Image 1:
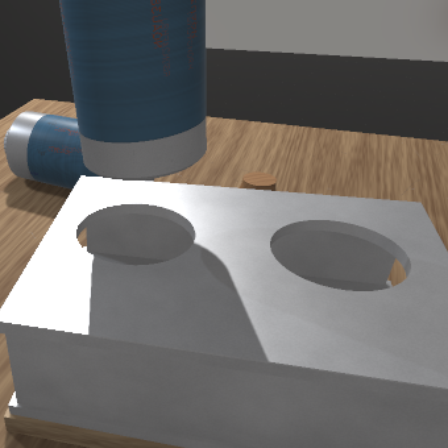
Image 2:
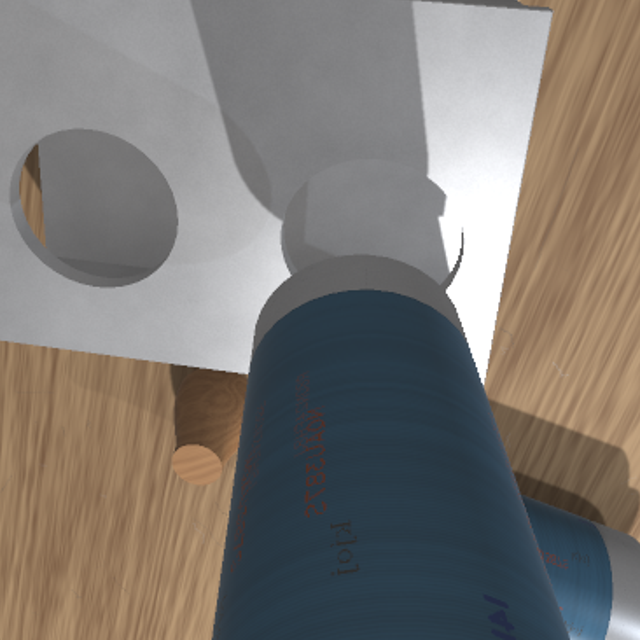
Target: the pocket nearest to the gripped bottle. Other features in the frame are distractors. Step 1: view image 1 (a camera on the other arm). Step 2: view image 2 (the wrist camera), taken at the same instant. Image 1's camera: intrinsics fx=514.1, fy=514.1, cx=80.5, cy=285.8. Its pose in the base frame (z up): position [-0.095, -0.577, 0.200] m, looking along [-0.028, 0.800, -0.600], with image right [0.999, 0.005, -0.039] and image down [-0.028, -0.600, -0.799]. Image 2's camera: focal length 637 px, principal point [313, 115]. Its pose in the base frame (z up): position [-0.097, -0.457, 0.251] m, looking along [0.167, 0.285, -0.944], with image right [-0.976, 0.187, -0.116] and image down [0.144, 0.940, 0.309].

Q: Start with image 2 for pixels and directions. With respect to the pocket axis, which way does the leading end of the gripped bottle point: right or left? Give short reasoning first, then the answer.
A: Leading end at [357, 341]
50 mm back along its center line: [373, 503]
If it were straight, that would be at [345, 499]
The difference has a component of 28.0 px right
At about 4.95 px/mm, that's 28.0 / 4.95 = 5.7 mm
Its back end leans asin(5.7 / 50) = 7° that way, so its leading end points left
Final answer: left
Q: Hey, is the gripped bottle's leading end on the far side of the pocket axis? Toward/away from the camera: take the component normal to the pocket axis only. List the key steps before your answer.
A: Image 2: leading end at [357, 341], pocket at [370, 243]
Image 1: leading end at [144, 156], pocket at [135, 231]
Let g be the gap along the axis, d the offset away from image 2's camera, and s the offset to the right in image 2
s ≈ -1.9 mm
In image 2 it looks 26.8 mm out along the axis: 0.49 g + 0.87 d + 0.01 s = 26.8
In image 1 it looks 35.4 mm out along the axis: 0.86 g + 0.51 d + 0.07 s = 35.4
Solving: g = 34.6 mm, d = 11.3 mm
Final answer: yes
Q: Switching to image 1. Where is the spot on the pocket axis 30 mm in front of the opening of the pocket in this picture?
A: [136, 175]
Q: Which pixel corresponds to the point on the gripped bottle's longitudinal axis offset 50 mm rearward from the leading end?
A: [135, 42]
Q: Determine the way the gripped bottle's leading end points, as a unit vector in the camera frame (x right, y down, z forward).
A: [0.15, 0.81, 0.56]
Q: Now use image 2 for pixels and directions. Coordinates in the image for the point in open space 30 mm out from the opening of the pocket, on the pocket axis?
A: [367, 297]
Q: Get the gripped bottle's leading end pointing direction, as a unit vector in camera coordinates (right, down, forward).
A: [0.00, -0.33, 0.94]
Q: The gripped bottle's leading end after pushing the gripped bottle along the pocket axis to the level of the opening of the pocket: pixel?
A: [362, 273]
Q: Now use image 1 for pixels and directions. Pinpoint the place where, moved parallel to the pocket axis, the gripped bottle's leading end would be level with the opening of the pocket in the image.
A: [141, 220]
